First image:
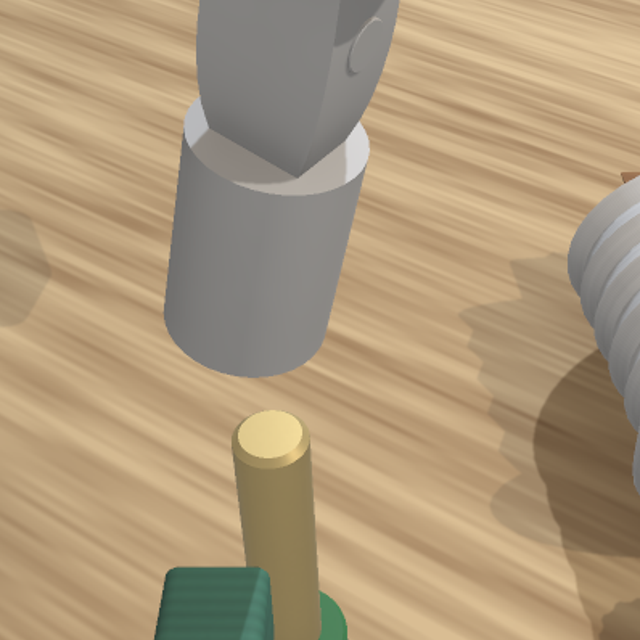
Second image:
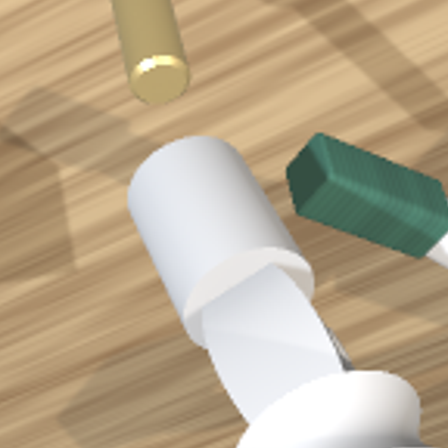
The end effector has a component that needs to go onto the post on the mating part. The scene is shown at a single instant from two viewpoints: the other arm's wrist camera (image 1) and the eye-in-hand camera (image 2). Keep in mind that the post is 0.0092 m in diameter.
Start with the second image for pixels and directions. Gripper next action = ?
Tilt the component's rear end 10° to the left and 7° away from the viewer, pivoting on its leading end. Shift the component 1.8 mm toward the viewer. Then guide it straight on.
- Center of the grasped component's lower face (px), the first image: (245, 317)
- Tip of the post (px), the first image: (270, 433)
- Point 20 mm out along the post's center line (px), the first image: (258, 304)
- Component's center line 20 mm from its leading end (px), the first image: (271, 170)
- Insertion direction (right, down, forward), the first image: [0.00, 0.77, 0.64]
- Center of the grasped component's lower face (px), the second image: (186, 187)
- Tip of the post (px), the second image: (160, 84)
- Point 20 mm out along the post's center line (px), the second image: (184, 181)
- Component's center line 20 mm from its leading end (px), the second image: (237, 279)
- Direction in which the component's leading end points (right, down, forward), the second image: [-0.30, -0.65, 0.70]
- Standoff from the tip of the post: 19.4 mm
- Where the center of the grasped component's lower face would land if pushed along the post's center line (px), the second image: (164, 93)
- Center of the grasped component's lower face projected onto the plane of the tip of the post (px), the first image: (258, 442)

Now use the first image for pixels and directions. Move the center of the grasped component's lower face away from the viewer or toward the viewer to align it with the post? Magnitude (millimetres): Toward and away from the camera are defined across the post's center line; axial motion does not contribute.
1.1 mm away

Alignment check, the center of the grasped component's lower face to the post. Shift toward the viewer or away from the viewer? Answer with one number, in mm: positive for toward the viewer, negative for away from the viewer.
-1.1

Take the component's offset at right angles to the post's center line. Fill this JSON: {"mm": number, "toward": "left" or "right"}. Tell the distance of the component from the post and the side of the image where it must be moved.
{"mm": 1.4, "toward": "right"}
